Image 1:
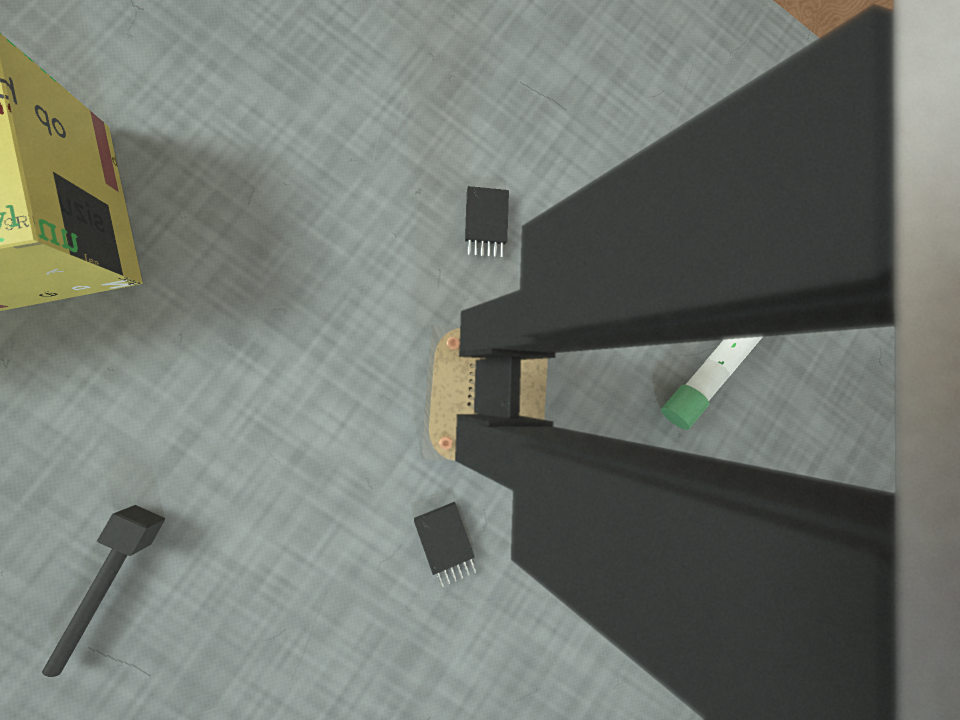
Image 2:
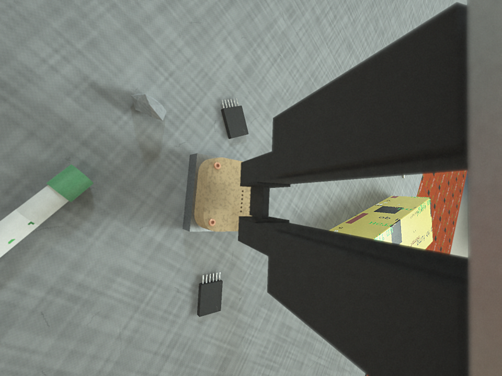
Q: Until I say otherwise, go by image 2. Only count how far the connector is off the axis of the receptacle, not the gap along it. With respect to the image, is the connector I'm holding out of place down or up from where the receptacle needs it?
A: up
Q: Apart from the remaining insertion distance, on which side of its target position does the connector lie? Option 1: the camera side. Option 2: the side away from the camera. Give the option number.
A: 2
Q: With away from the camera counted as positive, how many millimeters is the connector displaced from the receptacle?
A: 0.6 mm
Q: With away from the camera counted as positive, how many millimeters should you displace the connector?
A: -0.6 mm
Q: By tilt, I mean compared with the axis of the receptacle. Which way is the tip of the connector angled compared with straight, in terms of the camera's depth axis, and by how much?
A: Away from the camera, 19.6°
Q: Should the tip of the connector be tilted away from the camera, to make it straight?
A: No
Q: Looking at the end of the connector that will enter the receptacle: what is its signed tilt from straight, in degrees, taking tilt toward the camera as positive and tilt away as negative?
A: -19.6°
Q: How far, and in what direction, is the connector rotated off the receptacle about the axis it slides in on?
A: 2.3 degrees counterclockwise
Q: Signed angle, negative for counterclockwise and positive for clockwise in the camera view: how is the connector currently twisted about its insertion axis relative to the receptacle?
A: -2.3°
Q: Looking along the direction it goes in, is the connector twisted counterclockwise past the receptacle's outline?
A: Yes.
